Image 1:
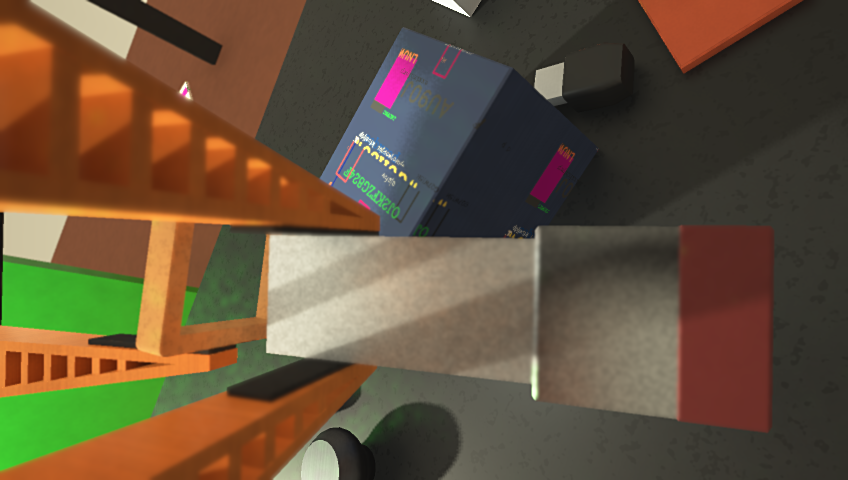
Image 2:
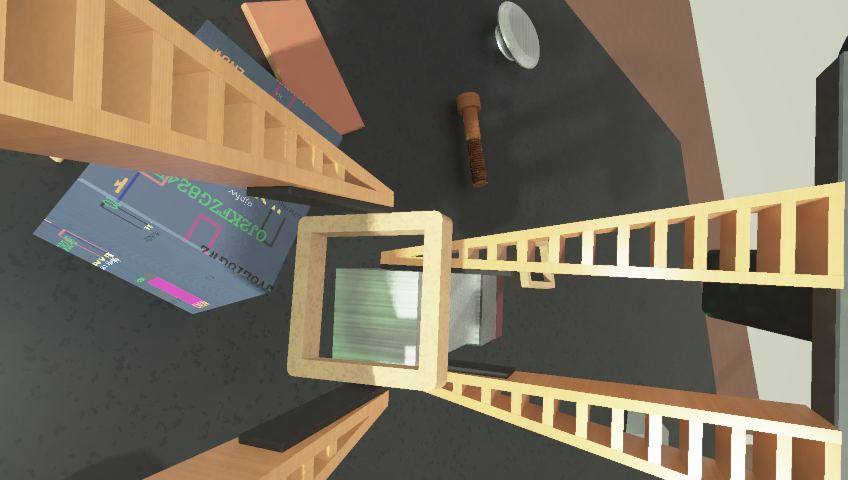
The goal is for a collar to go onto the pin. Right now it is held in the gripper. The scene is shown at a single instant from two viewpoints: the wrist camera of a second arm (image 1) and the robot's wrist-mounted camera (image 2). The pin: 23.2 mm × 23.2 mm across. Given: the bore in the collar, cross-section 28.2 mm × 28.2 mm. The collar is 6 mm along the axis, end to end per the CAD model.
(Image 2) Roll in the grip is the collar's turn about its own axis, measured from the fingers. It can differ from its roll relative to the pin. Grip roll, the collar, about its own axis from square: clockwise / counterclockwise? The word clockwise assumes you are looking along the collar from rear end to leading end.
counterclockwise

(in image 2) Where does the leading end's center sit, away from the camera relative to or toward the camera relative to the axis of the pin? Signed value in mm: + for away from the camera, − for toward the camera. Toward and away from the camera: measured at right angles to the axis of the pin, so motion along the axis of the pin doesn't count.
-7

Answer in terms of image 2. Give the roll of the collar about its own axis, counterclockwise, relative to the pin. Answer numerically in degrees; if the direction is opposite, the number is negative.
2

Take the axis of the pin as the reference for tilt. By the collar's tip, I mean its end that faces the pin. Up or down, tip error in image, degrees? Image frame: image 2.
Down 6°

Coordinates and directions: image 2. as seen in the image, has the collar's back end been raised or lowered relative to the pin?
it's been raised.

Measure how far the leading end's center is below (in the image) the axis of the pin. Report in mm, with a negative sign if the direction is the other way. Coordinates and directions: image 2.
-4

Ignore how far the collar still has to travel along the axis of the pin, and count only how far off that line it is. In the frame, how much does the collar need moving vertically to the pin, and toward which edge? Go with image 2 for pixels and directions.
4 mm, toward the bottom edge
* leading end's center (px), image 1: [242, 262]
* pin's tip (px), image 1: [302, 289]
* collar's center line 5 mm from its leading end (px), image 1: [224, 259]
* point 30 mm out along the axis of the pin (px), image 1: [196, 283]
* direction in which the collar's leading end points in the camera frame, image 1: [0.92, 0.11, -0.38]
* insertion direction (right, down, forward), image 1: [0.94, 0.02, -0.35]
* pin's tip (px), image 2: [374, 316]
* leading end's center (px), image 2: [375, 297]
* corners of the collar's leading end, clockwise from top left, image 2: [315, 221], [453, 216], [447, 388], [303, 372]
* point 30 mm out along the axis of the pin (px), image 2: [301, 330]
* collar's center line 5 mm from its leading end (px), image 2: [364, 296]
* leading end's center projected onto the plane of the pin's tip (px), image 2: [396, 295]
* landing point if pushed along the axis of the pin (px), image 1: [286, 264]
